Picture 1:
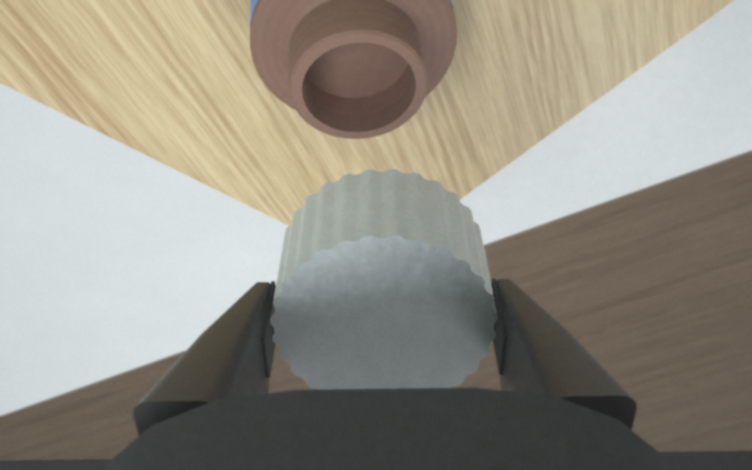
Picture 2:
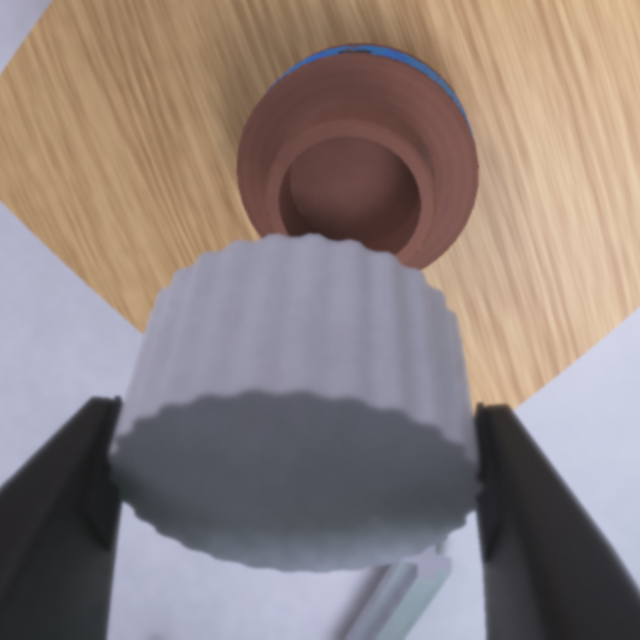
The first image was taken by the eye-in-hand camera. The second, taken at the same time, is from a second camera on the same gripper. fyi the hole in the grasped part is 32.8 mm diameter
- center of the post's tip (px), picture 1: (359, 89)
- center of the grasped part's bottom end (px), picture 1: (383, 255)
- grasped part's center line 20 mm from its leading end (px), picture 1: (383, 326)
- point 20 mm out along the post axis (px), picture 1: (365, 151)
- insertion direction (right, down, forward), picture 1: [-0.09, -0.77, 0.63]
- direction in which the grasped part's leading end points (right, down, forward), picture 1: [-0.01, -0.57, 0.82]
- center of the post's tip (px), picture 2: (349, 205)
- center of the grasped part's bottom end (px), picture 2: (303, 354)
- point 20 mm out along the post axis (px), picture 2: (337, 250)
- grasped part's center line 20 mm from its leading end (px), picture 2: (293, 497)
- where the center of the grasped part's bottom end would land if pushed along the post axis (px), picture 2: (343, 208)
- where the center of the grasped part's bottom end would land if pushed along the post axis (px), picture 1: (364, 87)

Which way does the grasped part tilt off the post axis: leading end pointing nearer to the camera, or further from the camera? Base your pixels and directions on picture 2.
nearer

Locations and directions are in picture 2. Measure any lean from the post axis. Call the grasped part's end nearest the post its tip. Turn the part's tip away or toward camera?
away

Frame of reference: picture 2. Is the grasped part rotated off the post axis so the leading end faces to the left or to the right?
left

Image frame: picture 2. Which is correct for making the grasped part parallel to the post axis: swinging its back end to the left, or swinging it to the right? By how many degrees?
left, 8 deg

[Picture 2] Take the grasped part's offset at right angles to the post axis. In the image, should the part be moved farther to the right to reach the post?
Yes

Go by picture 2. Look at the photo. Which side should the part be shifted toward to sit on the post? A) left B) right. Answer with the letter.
B

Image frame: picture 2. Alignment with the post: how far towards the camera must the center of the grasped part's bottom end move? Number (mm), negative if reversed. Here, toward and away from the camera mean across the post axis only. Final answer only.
0.9
